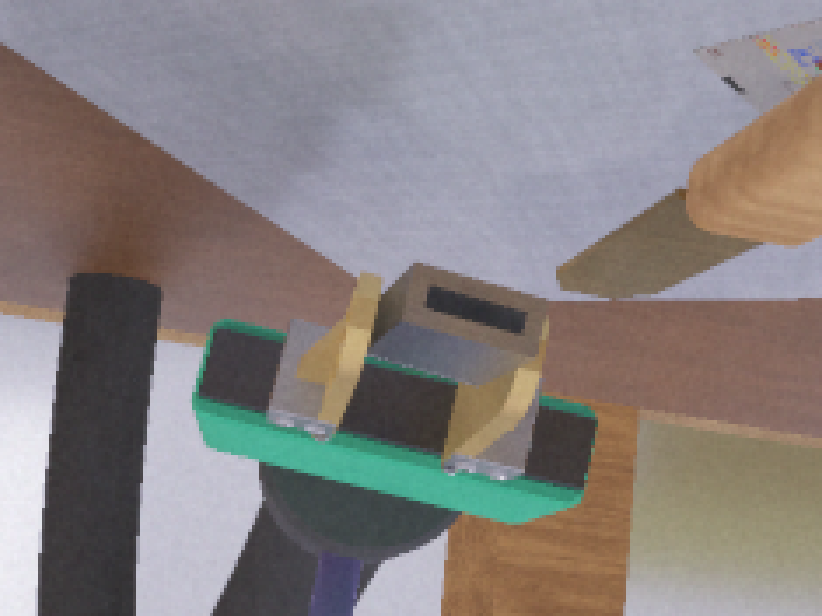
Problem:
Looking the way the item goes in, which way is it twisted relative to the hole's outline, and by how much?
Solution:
Counterclockwise, 5°

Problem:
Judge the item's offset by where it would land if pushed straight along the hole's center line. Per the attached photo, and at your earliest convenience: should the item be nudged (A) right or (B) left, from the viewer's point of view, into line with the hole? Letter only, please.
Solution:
B

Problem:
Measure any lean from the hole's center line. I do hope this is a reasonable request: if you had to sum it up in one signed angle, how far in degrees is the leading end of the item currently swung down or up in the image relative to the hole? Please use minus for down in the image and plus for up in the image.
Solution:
+2°

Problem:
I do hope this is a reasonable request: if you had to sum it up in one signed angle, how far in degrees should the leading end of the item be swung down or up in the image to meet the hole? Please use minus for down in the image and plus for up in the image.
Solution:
-2°

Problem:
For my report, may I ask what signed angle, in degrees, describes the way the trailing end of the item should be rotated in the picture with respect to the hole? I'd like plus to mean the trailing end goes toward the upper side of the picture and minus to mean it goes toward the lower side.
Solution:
+2°

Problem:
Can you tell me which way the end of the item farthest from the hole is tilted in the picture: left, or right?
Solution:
Left

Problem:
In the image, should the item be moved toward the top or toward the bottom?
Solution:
Top
